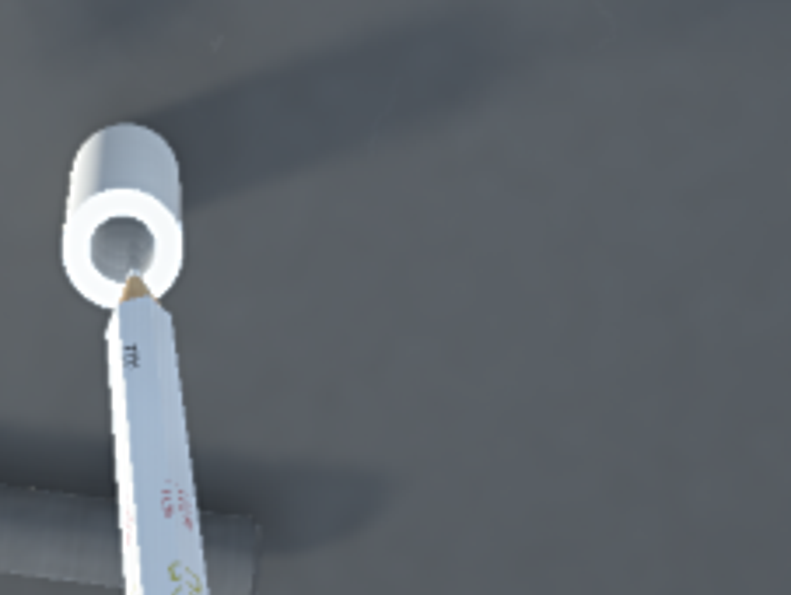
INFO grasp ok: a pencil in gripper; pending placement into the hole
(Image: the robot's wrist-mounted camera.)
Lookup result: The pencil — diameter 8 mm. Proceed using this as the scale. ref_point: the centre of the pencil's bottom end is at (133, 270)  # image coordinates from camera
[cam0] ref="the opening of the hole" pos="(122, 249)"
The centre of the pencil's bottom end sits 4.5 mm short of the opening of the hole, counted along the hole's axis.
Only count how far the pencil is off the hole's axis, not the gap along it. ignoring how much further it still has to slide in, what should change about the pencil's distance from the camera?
make it closer
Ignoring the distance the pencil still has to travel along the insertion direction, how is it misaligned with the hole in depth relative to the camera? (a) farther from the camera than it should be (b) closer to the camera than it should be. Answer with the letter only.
a
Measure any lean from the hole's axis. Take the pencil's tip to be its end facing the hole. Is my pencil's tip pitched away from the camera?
No.
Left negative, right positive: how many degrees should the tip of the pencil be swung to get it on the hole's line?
5°
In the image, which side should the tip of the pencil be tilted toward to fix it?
Right
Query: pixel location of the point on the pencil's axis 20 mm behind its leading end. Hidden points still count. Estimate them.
(145, 382)
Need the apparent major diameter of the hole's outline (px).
68
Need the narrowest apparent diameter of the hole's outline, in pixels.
68
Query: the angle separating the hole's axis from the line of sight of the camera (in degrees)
23
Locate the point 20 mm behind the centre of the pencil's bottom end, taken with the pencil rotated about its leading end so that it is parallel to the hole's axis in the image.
(131, 347)
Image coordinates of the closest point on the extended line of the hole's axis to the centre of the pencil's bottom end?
(121, 264)
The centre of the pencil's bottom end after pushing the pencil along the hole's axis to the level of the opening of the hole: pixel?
(133, 255)
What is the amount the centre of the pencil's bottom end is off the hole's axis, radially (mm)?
1.7
